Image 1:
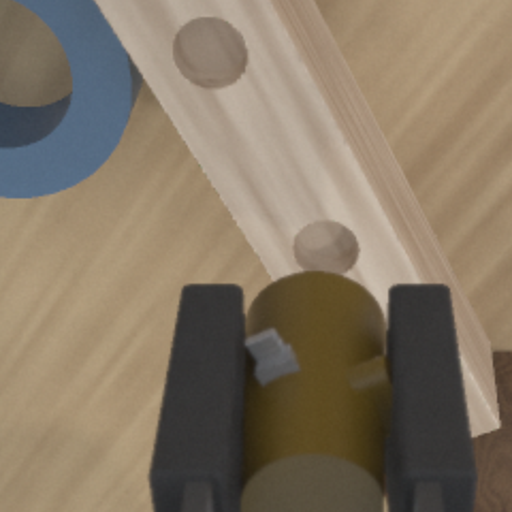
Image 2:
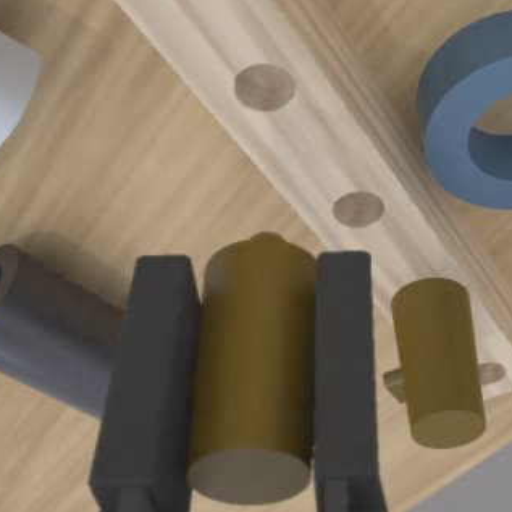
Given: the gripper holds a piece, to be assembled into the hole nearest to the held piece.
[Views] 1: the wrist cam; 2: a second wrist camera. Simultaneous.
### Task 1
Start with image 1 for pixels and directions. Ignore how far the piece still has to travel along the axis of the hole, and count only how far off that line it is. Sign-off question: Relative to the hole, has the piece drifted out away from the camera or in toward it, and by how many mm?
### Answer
In toward the camera, 10 mm

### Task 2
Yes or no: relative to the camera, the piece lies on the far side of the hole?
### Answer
No

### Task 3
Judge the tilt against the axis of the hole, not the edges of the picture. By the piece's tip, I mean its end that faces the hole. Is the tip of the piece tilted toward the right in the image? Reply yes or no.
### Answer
no

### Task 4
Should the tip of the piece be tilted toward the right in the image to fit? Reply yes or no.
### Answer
yes

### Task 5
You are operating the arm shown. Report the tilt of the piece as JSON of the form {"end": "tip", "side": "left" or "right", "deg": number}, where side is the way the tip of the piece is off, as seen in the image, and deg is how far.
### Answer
{"end": "tip", "side": "left", "deg": 2}

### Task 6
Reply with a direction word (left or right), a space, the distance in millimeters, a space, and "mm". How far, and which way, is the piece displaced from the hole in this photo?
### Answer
left 1 mm

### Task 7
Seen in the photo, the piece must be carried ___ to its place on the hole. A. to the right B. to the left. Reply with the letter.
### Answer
A

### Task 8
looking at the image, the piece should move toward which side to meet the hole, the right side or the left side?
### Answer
the right side
